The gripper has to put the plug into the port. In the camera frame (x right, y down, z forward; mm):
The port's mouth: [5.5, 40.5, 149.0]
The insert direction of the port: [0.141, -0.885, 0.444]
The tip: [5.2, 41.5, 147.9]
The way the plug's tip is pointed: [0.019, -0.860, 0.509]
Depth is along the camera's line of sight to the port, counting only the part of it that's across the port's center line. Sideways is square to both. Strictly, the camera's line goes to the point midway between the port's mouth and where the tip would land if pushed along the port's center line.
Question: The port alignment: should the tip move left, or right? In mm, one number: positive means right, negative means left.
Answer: +0.1

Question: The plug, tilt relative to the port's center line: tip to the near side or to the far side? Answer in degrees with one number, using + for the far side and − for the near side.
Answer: +4

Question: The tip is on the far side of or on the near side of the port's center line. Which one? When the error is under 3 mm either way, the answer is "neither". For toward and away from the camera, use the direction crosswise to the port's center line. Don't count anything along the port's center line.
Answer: neither

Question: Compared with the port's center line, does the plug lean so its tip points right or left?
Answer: left
